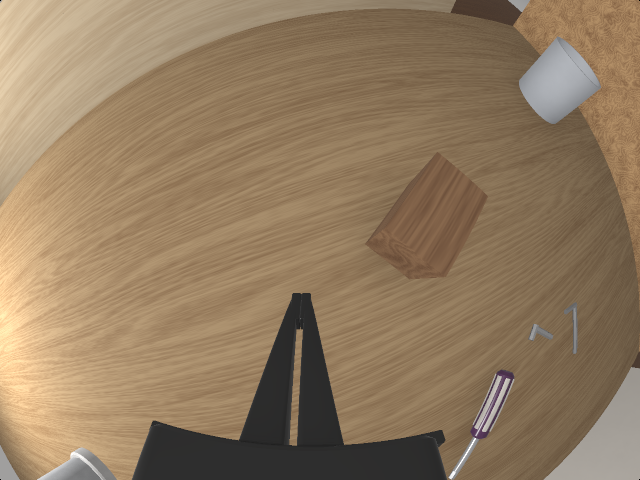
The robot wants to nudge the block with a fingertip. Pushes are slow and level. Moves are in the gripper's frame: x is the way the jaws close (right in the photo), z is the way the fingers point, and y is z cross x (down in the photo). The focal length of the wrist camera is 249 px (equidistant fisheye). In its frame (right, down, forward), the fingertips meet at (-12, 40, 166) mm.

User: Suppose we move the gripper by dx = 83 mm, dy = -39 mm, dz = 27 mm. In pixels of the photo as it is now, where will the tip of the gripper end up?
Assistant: (415, 230)

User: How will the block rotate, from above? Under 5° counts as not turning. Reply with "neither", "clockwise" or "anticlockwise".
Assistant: neither
